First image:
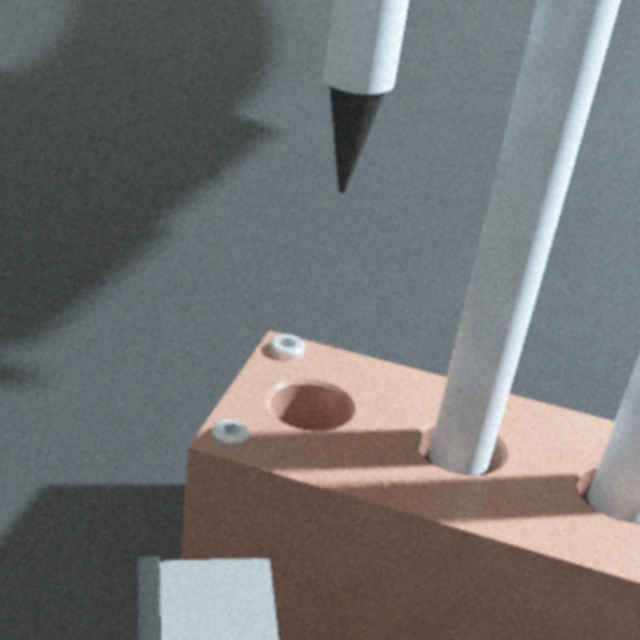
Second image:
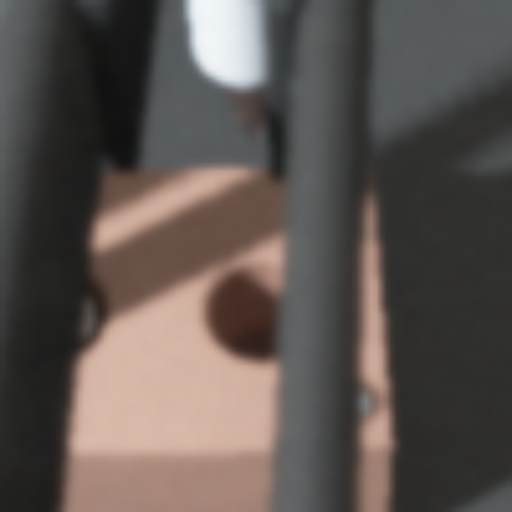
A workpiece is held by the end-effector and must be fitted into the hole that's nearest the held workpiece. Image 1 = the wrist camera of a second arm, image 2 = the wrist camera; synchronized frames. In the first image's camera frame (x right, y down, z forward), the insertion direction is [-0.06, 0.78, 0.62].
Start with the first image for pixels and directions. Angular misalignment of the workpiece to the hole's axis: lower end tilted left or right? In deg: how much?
0 deg

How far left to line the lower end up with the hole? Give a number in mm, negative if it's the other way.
-0.1

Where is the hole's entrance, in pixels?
(310, 404)

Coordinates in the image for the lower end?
(341, 191)

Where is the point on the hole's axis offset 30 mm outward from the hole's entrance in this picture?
(333, 255)

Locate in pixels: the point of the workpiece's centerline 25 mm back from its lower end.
(366, 30)

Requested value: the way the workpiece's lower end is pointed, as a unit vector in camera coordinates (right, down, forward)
[-0.06, 0.78, 0.62]

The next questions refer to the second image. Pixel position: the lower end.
(252, 137)

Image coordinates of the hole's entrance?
(263, 308)

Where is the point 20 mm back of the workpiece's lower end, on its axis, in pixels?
(245, 28)

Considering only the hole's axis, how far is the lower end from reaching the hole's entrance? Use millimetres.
41.3 mm

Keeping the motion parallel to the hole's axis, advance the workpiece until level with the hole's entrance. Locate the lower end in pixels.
(264, 308)

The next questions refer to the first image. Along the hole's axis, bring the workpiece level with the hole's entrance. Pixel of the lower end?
(310, 403)
